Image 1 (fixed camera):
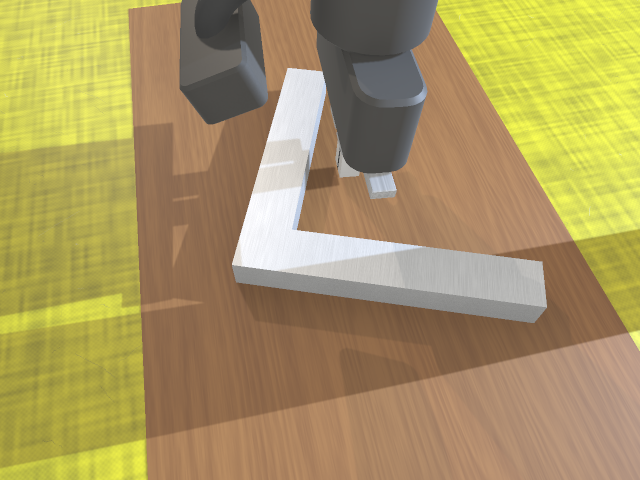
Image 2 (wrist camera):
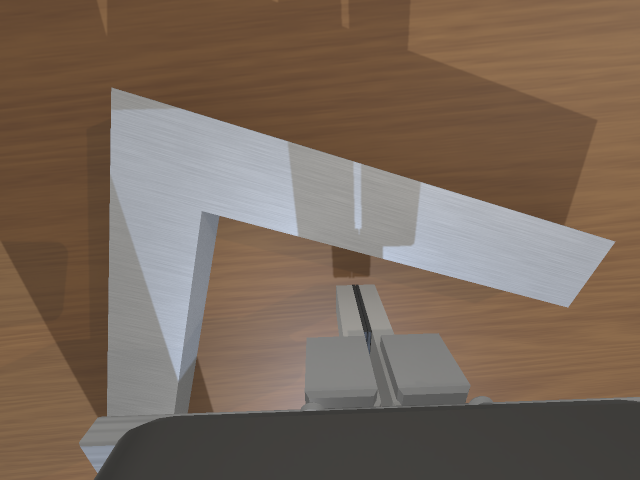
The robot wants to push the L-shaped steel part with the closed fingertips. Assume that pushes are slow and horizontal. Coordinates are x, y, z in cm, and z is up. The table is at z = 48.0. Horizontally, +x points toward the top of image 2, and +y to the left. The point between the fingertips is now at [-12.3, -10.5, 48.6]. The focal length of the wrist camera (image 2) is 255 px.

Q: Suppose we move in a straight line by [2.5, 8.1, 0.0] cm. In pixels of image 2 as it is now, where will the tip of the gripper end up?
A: [145, 243]

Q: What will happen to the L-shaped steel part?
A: It slides along with almost no turn.
